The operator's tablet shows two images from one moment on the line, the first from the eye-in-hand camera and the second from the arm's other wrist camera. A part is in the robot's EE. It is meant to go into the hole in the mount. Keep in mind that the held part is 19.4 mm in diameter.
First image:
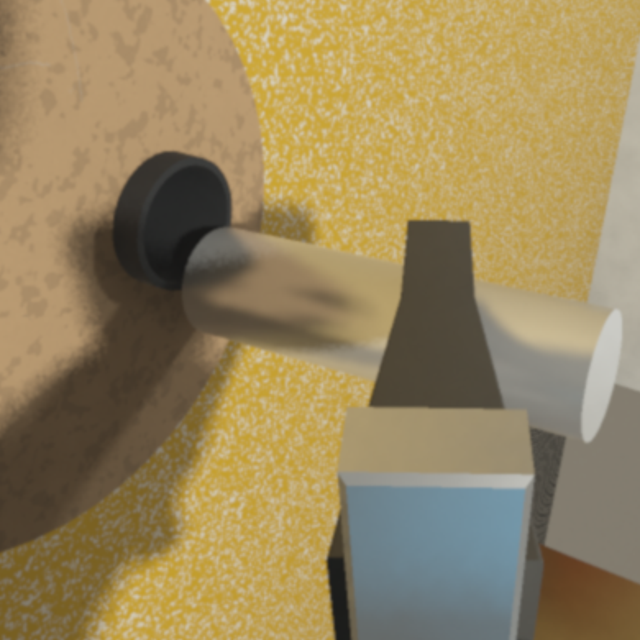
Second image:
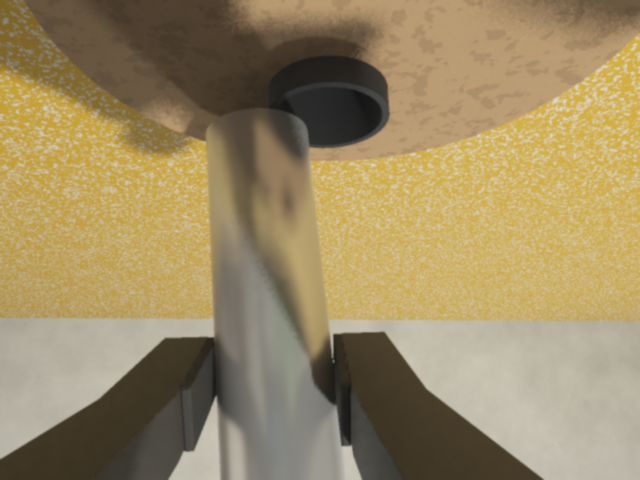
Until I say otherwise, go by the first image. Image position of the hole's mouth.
[188, 224]
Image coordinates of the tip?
[220, 280]
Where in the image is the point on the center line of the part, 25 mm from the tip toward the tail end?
[339, 310]
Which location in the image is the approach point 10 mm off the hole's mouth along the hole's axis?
[236, 239]
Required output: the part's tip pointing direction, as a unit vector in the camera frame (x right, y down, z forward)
[-0.89, -0.19, 0.42]
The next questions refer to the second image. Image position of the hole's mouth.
[328, 119]
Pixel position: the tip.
[257, 136]
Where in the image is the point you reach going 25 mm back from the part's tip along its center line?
[266, 261]
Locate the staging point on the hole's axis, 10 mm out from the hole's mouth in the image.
[330, 168]
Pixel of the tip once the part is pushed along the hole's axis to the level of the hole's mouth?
[257, 132]
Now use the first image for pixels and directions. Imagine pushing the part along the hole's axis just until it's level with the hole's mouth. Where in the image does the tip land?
[216, 279]
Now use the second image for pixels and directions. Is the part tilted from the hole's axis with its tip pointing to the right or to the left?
left
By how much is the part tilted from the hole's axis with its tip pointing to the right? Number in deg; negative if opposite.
-4.4
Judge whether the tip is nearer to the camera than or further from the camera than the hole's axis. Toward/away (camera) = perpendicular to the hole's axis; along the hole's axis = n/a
further
